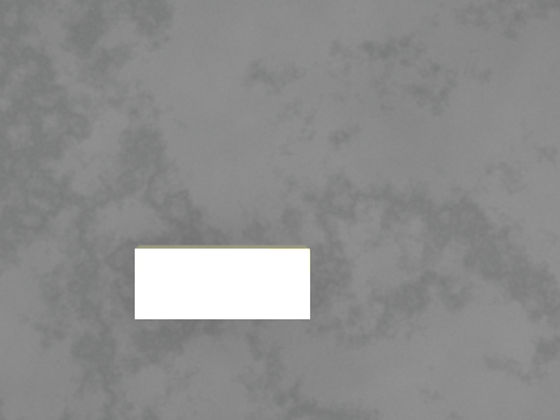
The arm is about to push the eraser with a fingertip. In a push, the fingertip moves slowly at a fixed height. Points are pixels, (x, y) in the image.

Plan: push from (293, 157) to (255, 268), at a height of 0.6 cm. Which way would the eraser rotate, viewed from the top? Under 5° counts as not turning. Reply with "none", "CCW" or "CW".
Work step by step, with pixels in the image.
In the image, it goes mostly down.
The center of mass is at (222, 281).
The push's line passes right of the center of mass.
Pushing down, right of the center of mass, turns it clockwise.
Answer: CW
